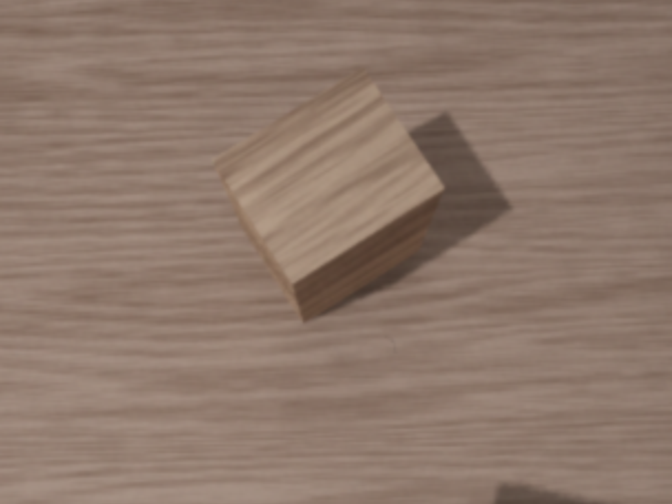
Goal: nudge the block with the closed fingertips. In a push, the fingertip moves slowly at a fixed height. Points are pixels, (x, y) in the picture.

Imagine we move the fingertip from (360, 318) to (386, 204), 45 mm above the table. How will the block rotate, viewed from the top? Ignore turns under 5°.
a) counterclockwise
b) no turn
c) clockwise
a
